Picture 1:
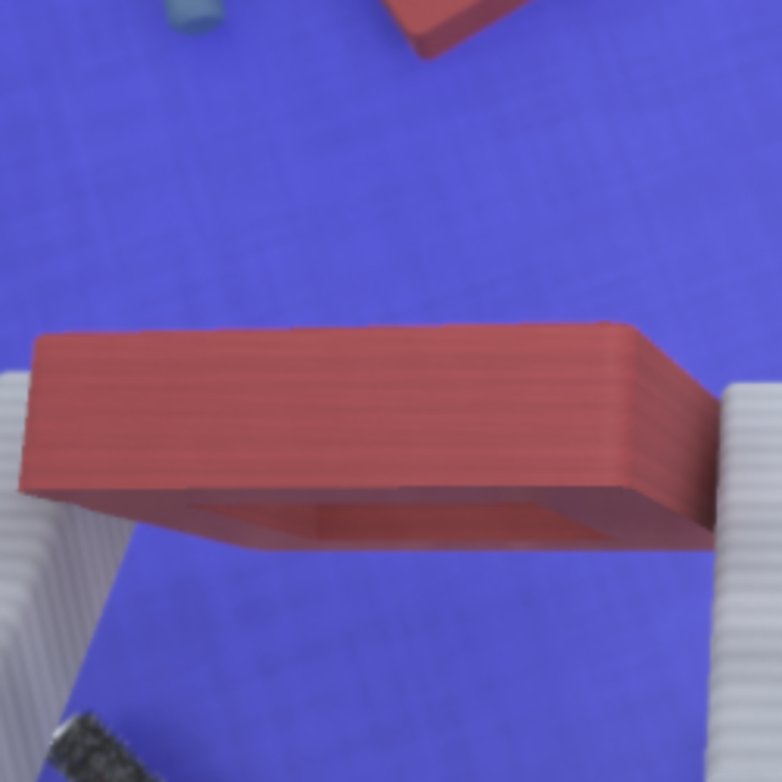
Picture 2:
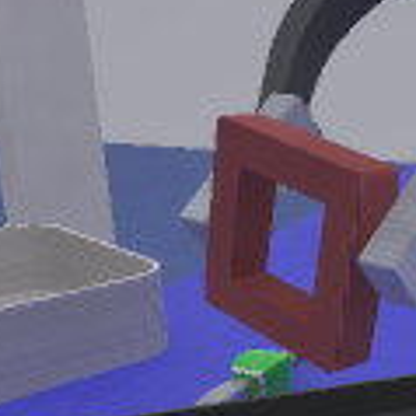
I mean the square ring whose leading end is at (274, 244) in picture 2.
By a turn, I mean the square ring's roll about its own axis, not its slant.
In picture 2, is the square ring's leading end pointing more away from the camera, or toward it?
toward
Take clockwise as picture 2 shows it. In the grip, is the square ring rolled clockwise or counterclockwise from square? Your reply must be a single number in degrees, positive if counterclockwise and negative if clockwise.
-10
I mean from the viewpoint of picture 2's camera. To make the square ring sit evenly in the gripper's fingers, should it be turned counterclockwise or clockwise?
counterclockwise
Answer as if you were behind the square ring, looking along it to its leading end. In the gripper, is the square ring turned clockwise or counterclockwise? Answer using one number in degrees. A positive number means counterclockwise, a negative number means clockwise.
+10
